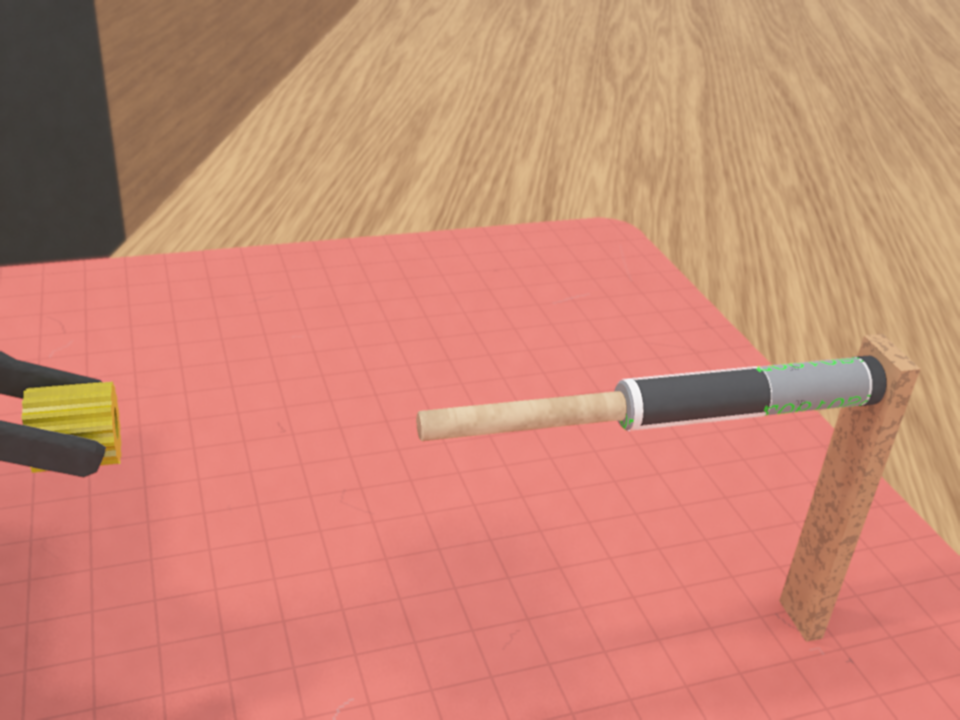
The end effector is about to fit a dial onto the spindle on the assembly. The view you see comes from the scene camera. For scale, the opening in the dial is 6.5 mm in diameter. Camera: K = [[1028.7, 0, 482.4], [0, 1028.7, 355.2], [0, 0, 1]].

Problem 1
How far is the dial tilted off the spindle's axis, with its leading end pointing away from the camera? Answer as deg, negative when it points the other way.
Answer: 0
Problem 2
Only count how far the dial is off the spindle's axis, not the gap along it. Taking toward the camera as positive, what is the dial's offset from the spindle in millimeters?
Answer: -8.1 mm
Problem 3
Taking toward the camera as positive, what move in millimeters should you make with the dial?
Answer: 8.1 mm
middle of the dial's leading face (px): (116, 422)
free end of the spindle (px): (418, 426)
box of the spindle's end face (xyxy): [415, 411, 422, 441]
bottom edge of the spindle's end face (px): (420, 441)
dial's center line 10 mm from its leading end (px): (61, 428)
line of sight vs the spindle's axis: 79°
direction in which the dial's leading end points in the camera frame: [0.96, -0.08, 0.25]
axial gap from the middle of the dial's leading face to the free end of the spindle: 58.2 mm
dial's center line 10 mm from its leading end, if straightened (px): (61, 428)
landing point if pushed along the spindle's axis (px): (408, 395)
